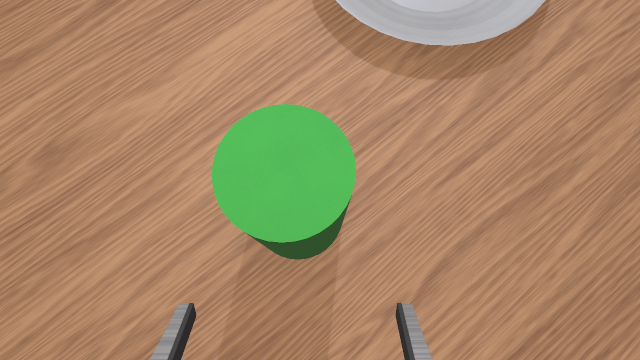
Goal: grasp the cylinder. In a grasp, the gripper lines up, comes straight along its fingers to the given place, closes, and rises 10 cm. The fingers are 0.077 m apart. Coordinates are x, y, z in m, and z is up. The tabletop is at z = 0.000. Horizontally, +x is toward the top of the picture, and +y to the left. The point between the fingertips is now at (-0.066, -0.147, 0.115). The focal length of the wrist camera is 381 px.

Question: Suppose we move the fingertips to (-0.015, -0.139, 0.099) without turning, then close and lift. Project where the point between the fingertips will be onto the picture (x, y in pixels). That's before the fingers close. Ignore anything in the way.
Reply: (282, 189)

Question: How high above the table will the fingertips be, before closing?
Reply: 0.099 m

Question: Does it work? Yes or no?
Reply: Yes

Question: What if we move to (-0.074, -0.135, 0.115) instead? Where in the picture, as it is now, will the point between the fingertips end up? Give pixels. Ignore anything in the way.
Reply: (263, 330)
